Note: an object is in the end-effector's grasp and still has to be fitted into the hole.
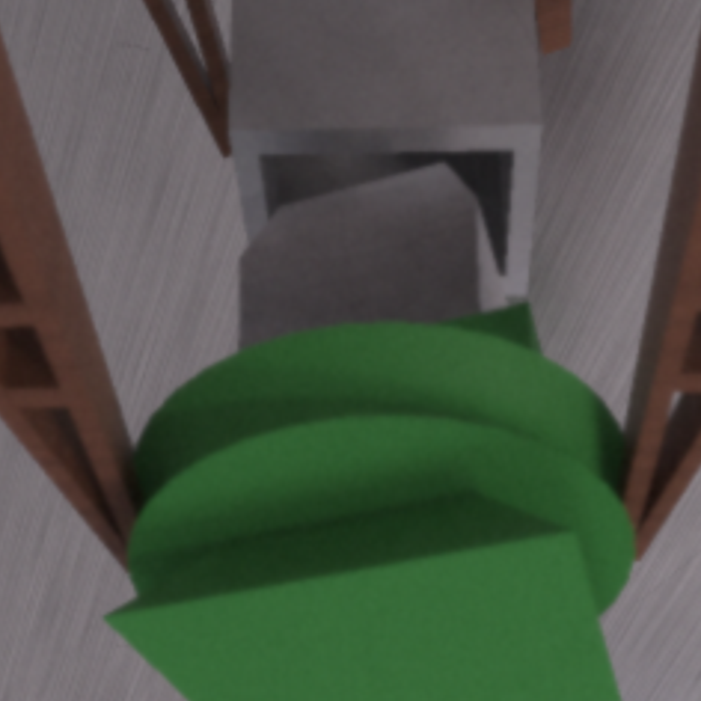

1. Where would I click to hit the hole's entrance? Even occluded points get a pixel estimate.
(389, 219)
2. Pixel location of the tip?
(375, 223)
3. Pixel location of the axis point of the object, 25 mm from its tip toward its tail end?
(378, 414)
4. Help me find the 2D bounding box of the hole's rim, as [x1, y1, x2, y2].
[258, 149, 514, 281]
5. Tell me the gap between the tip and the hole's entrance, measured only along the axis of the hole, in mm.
6
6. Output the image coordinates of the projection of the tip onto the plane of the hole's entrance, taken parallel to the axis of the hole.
(374, 179)
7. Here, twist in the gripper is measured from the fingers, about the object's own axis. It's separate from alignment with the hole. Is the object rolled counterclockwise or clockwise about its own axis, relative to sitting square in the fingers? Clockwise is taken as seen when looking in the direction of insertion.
Counterclockwise
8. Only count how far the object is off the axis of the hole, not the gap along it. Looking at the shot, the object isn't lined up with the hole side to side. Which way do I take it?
Right
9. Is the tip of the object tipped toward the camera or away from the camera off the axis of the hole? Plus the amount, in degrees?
2 degrees toward
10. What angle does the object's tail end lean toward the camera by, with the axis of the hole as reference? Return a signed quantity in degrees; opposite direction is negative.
-2
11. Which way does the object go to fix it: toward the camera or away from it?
Away from the camera, 5 mm.
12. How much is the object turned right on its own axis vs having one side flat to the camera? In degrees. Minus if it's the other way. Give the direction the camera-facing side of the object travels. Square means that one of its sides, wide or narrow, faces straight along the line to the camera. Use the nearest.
-17
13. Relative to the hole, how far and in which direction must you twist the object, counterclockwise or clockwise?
Twist it 16° clockwise.
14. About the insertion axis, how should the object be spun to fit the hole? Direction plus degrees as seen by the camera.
CW 16°
